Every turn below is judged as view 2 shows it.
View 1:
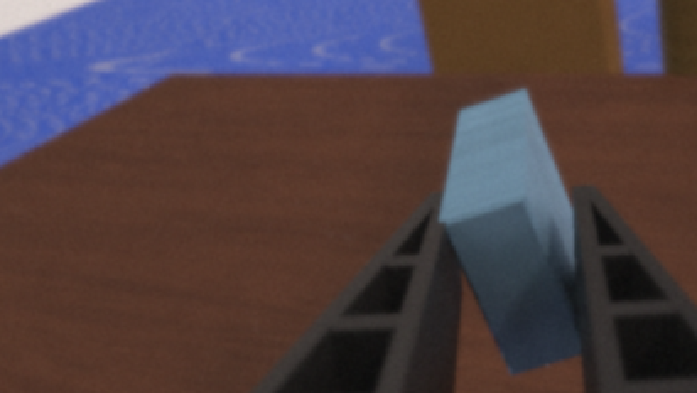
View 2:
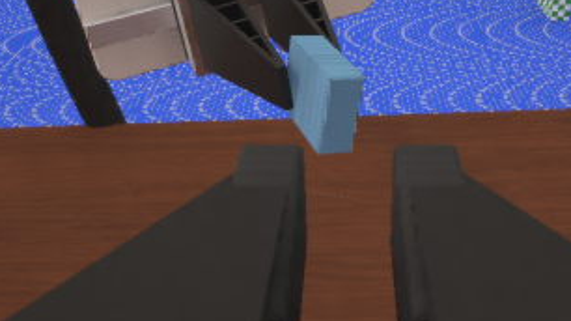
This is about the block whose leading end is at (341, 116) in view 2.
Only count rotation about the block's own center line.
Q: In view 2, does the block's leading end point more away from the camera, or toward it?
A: Toward
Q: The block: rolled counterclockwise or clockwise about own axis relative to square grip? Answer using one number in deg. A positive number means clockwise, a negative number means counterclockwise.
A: 17
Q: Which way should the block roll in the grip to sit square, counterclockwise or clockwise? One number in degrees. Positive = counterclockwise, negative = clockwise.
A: 17
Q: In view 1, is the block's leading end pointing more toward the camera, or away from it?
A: Away
